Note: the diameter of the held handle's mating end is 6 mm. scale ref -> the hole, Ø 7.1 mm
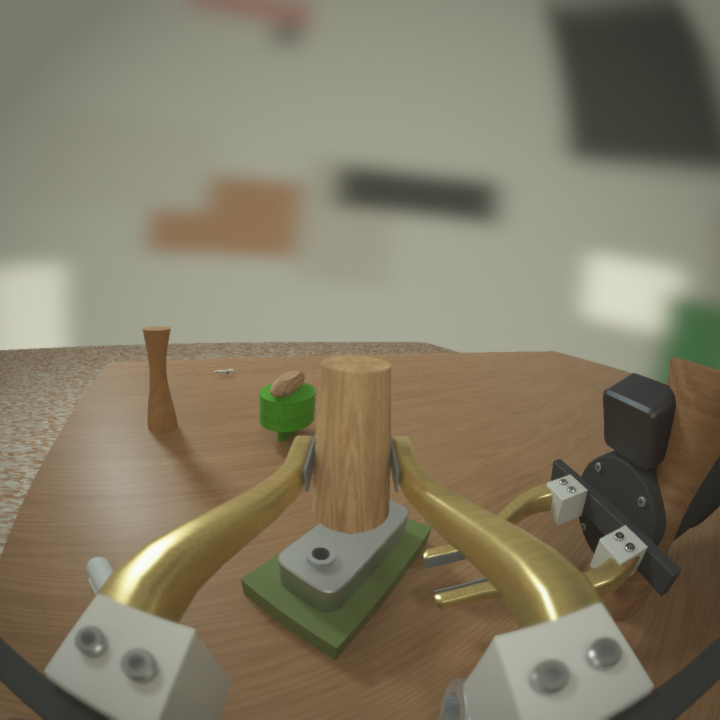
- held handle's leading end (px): (349,528)
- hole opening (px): (320,553)
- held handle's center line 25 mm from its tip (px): (352,470)
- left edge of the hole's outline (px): (311,552)
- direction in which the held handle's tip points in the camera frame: [-0.04, 0.97, 0.23]
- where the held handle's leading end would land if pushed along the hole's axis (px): (345,563)
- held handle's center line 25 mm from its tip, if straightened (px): (357,470)
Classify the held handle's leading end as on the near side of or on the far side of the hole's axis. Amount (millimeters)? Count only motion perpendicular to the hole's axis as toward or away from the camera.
3.8 mm to the near side
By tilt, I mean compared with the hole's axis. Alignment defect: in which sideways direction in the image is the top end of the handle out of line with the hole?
Left
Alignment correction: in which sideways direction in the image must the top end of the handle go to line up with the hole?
Right
